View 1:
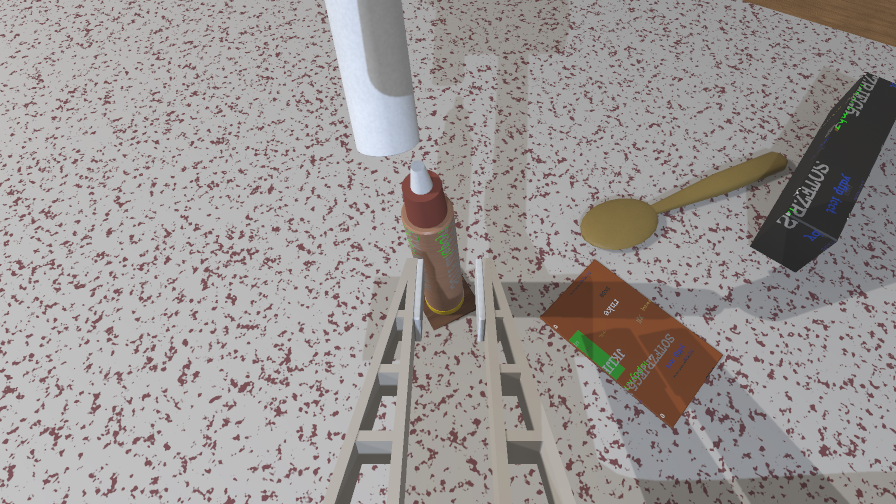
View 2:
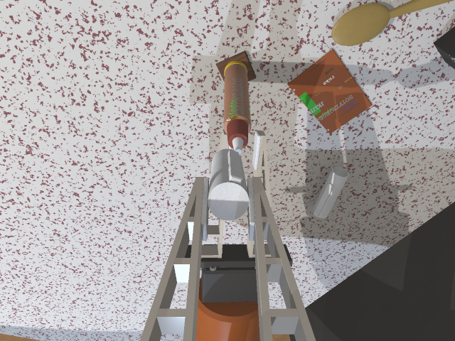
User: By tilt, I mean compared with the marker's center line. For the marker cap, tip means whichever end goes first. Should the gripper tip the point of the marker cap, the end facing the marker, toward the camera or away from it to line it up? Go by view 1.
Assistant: Away from it

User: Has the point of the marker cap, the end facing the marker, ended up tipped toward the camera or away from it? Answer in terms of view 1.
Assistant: Toward the camera

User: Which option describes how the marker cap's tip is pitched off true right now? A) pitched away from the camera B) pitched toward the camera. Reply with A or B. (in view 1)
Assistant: B

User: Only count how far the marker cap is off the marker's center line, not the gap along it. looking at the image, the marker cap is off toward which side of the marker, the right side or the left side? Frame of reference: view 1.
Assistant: the left side

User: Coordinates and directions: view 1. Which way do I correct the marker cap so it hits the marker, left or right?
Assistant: right
